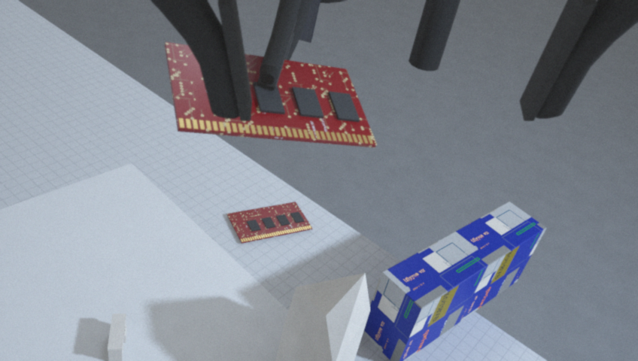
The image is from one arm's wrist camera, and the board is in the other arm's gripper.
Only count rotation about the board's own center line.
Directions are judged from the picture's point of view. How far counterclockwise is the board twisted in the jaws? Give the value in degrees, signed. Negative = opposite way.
-14
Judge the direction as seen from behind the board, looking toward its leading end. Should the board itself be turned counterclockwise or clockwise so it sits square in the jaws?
Clockwise
